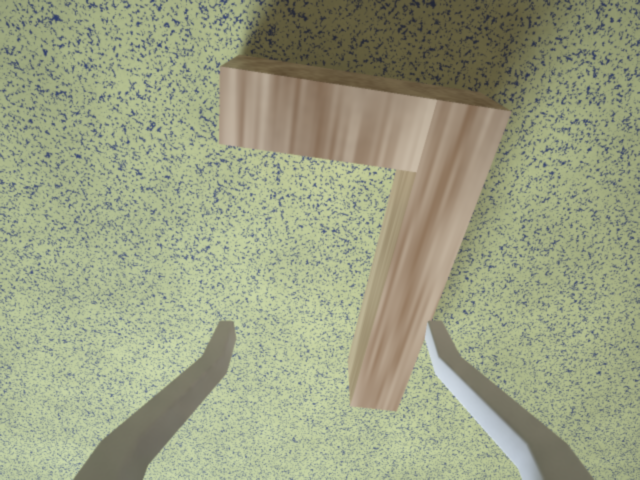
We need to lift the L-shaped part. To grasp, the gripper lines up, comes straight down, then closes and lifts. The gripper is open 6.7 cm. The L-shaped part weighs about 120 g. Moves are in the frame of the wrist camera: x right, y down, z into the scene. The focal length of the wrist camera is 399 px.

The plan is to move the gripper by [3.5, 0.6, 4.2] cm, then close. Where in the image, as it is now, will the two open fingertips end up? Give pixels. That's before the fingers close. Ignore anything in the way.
[330, 323] and [478, 322]

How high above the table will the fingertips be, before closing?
3.6 cm

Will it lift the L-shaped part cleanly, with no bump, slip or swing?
No.

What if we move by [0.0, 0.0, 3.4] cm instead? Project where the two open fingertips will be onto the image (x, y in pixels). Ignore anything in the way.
[251, 312] and [405, 312]

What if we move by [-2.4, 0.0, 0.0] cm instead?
[166, 330] and [356, 330]
